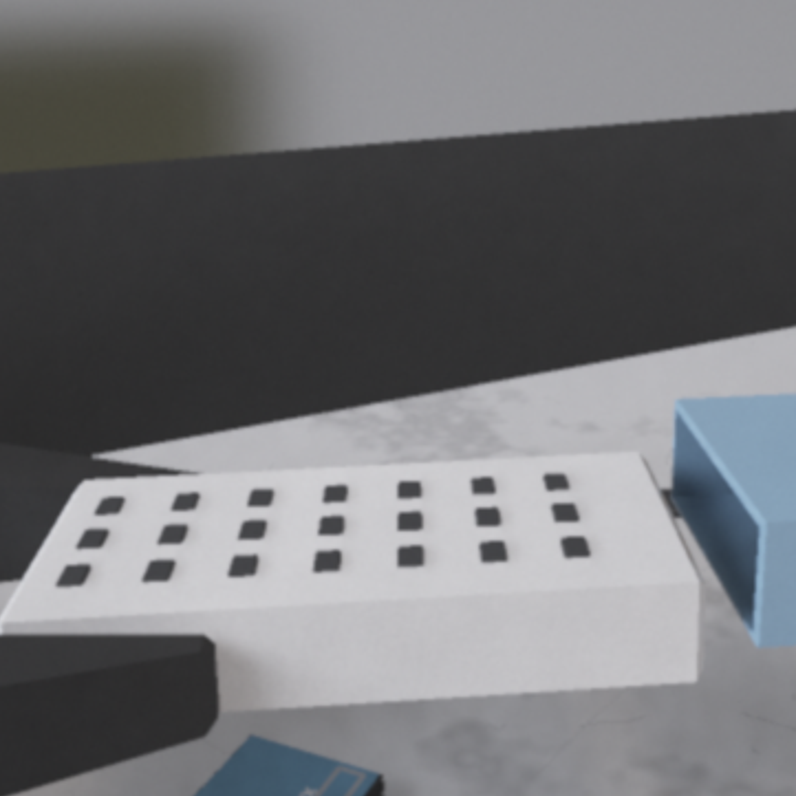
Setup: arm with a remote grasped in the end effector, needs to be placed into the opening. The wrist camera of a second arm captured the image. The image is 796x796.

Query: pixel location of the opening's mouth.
[710, 509]
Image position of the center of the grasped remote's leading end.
[672, 554]
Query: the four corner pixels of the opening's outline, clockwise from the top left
[675, 408], [759, 526], [753, 634], [672, 496]
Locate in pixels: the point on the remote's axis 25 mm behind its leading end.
[514, 563]
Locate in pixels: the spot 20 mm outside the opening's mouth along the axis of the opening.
[584, 516]
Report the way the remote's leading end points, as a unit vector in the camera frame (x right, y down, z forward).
[1.00, -0.04, 0.05]
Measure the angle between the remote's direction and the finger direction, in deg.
3
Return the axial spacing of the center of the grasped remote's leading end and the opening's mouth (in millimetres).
6
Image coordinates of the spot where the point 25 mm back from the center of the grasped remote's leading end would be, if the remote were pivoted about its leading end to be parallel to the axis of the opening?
[515, 563]
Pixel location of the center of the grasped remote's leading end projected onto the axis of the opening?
[673, 512]
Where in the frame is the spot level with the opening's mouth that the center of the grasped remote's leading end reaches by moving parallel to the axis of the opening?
[709, 552]
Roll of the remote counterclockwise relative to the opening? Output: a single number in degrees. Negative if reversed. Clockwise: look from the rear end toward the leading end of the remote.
-1
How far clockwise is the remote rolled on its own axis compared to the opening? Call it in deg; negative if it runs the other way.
1
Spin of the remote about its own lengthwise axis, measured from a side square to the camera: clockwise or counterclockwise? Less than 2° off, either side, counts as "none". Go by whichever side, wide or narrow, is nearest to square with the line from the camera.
clockwise
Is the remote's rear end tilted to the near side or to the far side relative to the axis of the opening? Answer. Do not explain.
far side
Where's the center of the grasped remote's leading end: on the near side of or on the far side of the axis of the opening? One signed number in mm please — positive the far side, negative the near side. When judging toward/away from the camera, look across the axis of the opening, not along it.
3
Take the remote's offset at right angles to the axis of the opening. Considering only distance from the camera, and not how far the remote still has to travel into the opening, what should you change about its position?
Move it closer to the camera
